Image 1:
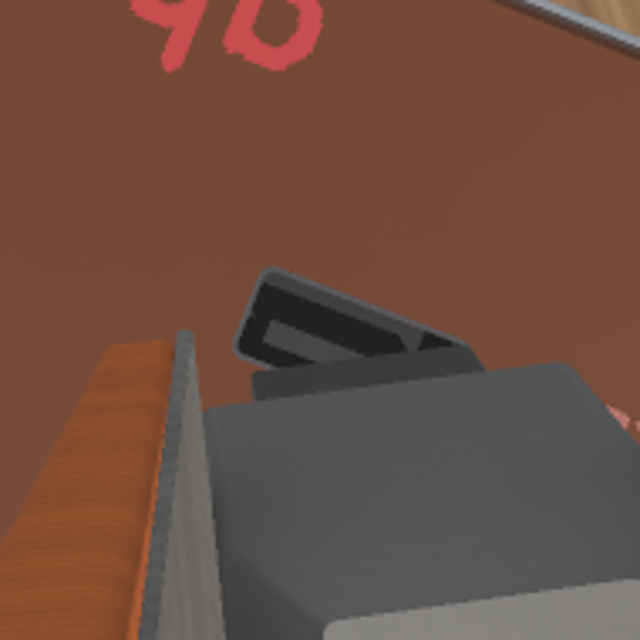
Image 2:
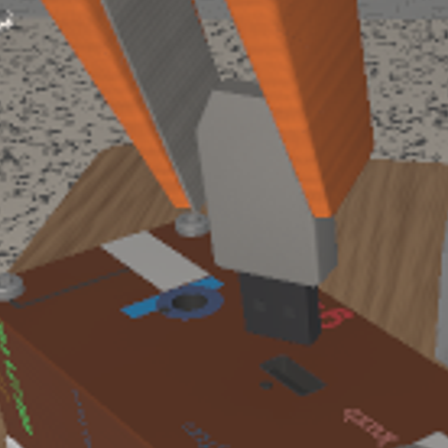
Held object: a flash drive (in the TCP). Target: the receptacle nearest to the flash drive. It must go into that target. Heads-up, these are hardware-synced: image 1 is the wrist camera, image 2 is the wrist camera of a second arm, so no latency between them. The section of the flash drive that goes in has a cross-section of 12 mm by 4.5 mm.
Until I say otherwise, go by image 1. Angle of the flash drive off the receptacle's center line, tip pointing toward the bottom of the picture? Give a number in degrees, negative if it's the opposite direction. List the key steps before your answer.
Tip at [364, 398]
30 mm back along its center line: [451, 583]
If it were straight, that would be at [451, 583]
The difference has a component of 0.0 px toward the top of the picture
At about 24.51 px/mm, that's 0.0 / 24.51 = 0.0 mm
Its tail end leans asin(0.0 / 30) = 0° that way
Answer: 0
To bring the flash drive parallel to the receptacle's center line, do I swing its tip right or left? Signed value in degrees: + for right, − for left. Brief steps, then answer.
Tip at [364, 398]
30 mm back along its center line: [451, 583]
If it were straight, that would be at [451, 583]
The difference has a component of 0.0 px left
At about 24.04 px/mm, that's 0.0 / 24.04 = 0.0 mm
Its tail end leans asin(0.0 / 30) = 0° that way
Answer: 0
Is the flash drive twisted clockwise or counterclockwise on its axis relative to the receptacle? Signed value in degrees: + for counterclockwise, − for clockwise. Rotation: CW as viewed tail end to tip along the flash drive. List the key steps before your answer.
Across its tip, its midline runs from [253, 413] to [474, 384]
Matched to the receptacle, that would run from [261, 358] to [466, 438]
So it's rolled about 28° counterclockwise
Answer: 28
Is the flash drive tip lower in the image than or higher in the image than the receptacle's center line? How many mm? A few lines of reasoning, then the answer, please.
Tip at [364, 398], receptacle at [351, 348]
Gap along the axis ≈ 8.4 mm
Pushed straight in, it lands at [346, 361]
Its miss has a component of 12.4 px toward the bottom of the picture
Scale that way ≈ 17.59 px/mm
Offset = 12.4 / 17.59 = 0.7 mm
Answer: lower, 0.7 mm
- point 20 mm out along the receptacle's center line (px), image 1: [398, 444]
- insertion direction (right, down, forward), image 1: [-0.11, 0.03, 0.99]
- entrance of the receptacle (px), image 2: [292, 375]
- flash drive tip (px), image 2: [284, 333]
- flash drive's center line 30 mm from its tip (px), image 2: [264, 155]
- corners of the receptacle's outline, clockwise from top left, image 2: [259, 365], [283, 355], [325, 385], [301, 396]
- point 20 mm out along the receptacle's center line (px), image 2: [280, 267]
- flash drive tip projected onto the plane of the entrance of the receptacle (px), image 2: [288, 377]
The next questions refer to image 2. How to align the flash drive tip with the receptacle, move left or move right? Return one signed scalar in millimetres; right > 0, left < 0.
0.6
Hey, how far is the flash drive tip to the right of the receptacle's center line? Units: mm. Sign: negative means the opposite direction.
-0.6
